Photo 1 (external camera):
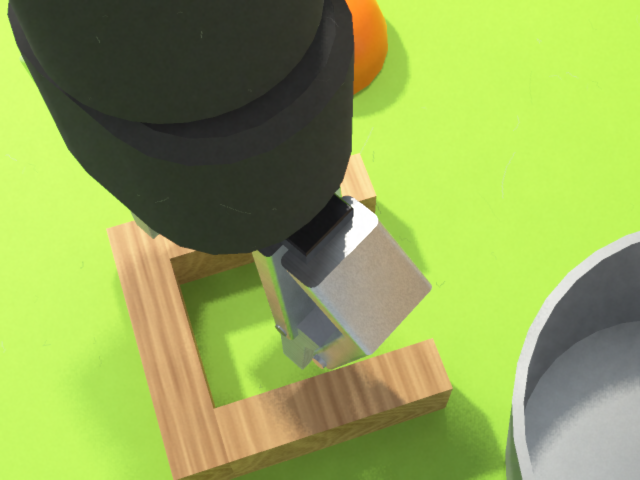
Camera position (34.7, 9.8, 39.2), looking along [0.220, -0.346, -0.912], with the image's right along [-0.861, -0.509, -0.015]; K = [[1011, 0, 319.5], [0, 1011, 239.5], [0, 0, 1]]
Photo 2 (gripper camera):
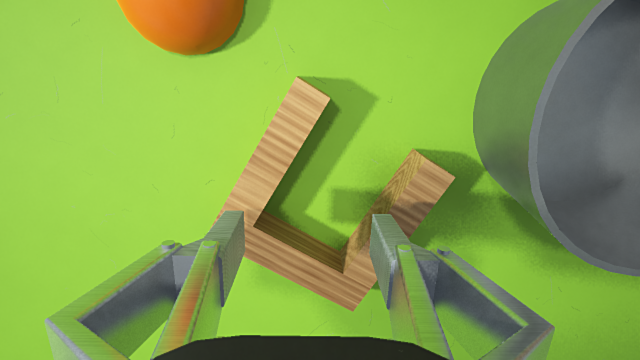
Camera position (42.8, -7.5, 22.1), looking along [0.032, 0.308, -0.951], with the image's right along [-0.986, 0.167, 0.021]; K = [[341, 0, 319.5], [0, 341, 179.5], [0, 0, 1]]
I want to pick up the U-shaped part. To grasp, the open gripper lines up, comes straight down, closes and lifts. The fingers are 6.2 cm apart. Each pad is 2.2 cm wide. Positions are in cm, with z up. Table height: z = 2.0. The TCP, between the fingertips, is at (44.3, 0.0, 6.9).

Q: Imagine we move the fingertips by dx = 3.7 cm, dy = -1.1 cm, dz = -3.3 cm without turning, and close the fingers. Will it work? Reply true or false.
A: true

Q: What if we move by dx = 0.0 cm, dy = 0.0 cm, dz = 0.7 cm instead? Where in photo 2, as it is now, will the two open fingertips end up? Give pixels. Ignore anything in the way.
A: (241, 238) and (373, 241)

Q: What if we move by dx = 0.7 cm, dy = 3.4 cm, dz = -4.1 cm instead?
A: (258, 251) and (355, 253)

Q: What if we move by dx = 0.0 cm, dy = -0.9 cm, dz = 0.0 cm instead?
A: (240, 215) and (368, 218)

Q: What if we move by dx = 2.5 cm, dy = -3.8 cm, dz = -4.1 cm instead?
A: (199, 146) and (307, 149)
